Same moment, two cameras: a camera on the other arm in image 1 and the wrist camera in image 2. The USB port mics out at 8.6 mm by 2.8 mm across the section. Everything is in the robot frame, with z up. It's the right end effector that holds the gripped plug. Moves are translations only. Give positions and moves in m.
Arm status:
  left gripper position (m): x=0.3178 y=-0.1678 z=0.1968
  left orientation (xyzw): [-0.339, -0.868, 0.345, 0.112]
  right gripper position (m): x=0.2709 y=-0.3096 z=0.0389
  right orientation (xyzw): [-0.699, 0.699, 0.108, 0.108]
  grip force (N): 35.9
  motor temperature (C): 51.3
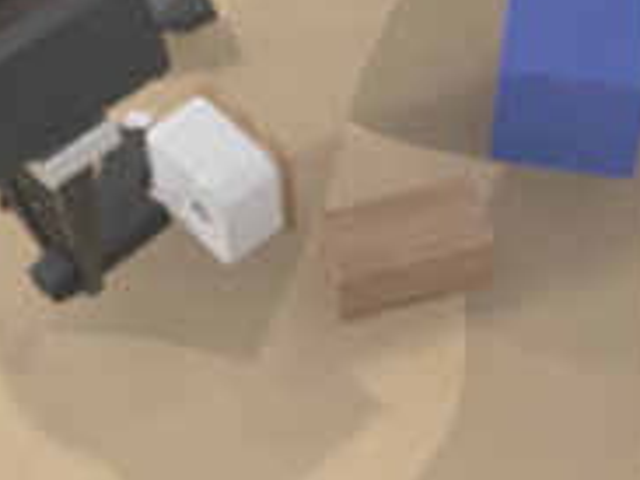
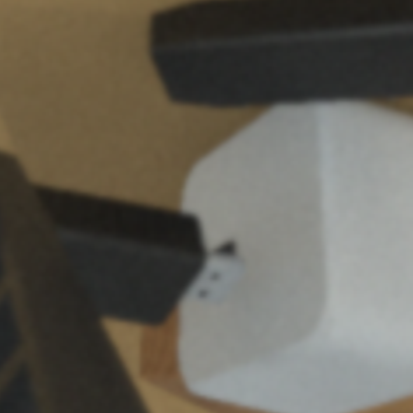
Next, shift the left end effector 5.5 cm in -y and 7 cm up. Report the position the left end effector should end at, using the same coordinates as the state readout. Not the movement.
x=0.3178 y=-0.2228 z=0.2668

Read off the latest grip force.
35.9 N
